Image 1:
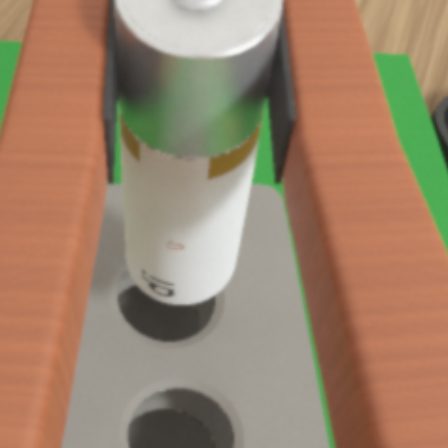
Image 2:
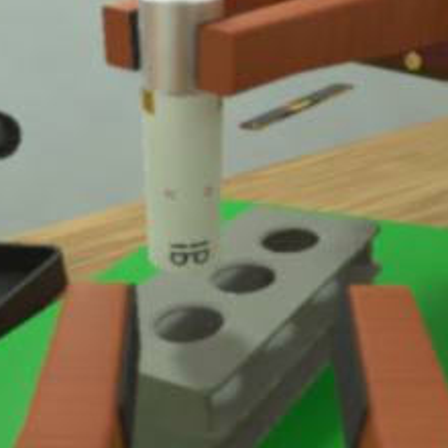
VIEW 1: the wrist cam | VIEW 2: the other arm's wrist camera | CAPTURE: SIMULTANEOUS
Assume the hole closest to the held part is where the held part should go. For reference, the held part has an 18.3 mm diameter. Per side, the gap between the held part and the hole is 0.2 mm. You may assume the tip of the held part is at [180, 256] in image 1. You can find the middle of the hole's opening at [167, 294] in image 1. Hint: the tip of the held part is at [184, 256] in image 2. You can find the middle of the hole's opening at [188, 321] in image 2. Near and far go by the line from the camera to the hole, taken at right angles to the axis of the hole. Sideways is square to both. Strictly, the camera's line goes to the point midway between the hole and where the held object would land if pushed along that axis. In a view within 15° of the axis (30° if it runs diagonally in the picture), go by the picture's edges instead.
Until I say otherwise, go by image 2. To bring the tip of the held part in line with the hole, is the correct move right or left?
Left
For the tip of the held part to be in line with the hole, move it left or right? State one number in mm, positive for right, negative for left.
-1.5
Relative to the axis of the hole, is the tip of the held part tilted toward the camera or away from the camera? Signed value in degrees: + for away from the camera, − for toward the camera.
6
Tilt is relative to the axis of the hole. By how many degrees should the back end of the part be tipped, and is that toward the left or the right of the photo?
7°, toward the left.
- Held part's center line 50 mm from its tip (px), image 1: [193, 75]
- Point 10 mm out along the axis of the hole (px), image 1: [177, 272]
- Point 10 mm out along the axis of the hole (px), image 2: [183, 288]
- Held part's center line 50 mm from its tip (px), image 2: [182, 62]
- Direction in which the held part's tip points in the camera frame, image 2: [0.00, 0.86, 0.50]
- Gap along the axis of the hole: 19.0 mm
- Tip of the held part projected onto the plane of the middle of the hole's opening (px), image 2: [194, 320]
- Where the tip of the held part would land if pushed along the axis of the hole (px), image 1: [161, 299]
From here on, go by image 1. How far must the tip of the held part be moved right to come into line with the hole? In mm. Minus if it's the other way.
0.6
